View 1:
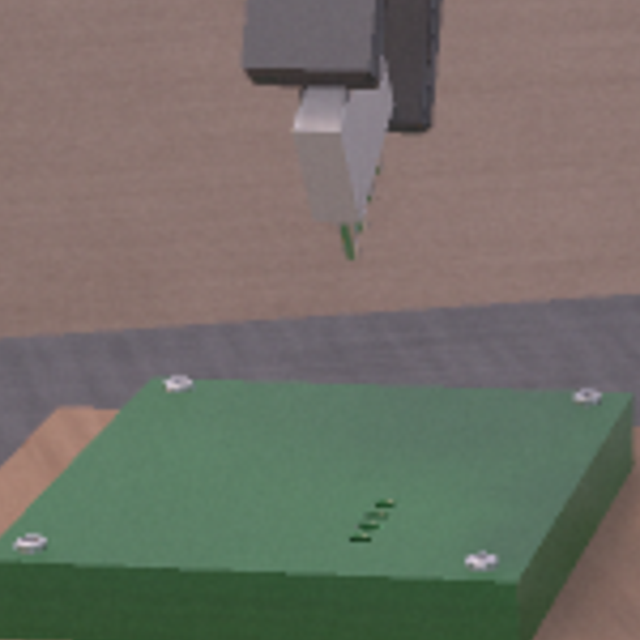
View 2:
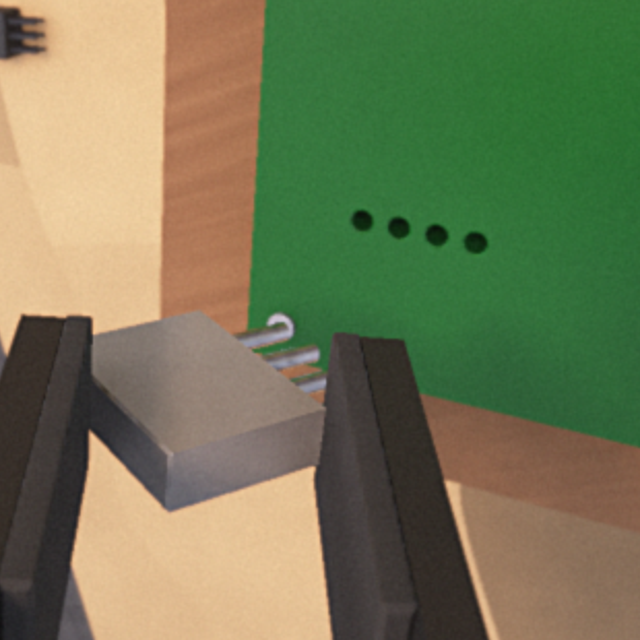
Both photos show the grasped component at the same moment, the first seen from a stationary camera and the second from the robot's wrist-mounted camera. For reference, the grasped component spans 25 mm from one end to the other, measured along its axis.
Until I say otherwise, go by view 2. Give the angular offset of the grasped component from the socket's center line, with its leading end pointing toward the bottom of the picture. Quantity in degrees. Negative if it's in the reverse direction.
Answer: 2

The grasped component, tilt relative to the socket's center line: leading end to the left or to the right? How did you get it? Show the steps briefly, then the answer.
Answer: Leading end at [328, 363]
20 mm back along its center line: [158, 409]
If it were straight, that would be at [250, 458]
The difference has a component of 110.1 px to the left
At about 10.32 px/mm, that's 110.1 / 10.32 = 10.7 mm
Its tail end leans asin(10.7 / 20) = 32° that way, so its leading end points to the right
=> right

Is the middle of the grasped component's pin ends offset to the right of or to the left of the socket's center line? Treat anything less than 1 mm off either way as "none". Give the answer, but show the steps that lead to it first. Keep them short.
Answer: Leading end at [328, 363], socket at [417, 232]
Gap along the axis ≈ 40.4 mm
Pushed straight in, it lands at [434, 233]
Its miss has a component of 17.6 px to the right
Scale that way ≈ 7.61 px/mm
Offset = 17.6 / 7.61 = 2.3 mm
=> right

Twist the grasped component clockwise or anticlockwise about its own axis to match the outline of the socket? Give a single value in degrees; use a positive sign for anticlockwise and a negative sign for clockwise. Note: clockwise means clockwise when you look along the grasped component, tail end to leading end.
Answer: 2
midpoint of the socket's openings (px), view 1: [372, 520]
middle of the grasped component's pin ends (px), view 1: [365, 211]
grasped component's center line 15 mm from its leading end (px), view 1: [346, 128]
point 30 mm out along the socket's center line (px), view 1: [366, 295]
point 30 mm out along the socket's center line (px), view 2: [340, 322]
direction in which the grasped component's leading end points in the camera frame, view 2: [0.84, -0.19, 0.50]
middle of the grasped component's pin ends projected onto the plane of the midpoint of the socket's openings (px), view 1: [373, 515]

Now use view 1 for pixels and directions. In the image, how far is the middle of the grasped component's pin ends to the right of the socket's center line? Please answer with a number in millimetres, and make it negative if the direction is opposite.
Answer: 0.1
